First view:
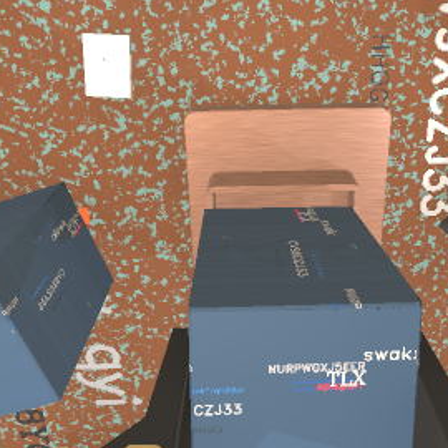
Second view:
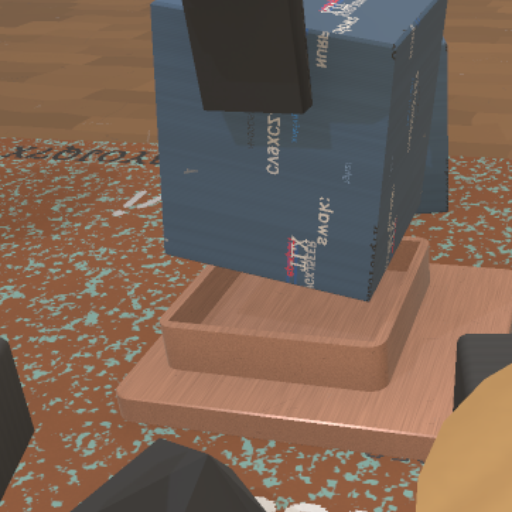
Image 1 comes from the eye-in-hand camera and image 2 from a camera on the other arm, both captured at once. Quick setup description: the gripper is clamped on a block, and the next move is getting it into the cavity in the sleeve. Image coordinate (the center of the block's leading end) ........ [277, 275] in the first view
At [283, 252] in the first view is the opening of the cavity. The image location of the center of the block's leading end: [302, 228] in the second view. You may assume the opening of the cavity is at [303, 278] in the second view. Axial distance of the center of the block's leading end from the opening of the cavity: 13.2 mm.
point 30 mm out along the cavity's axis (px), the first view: [290, 307]
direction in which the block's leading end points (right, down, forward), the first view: [-0.04, -0.16, 0.99]
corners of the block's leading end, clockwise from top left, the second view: [249, 170], [417, 206], [367, 301], [168, 254]
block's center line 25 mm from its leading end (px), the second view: [306, 141]
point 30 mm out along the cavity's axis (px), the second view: [292, 173]
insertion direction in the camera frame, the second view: [0.04, 0.87, 0.49]
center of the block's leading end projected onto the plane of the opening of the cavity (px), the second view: [306, 272]
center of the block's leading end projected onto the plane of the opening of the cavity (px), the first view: [275, 253]

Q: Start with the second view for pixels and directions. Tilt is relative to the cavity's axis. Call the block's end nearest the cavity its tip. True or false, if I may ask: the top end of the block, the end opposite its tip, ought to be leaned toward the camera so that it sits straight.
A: False

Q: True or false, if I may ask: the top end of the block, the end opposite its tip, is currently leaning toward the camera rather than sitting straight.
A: True

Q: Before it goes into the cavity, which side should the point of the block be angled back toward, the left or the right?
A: It should be angled back toward the right.

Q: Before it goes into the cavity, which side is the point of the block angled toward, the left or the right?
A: It's angled toward the left.

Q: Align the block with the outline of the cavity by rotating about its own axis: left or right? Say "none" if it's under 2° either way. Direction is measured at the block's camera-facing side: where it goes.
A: none

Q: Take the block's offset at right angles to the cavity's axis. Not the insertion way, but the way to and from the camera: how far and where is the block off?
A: 3.0 mm too far from the camera

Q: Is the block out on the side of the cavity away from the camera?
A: Yes
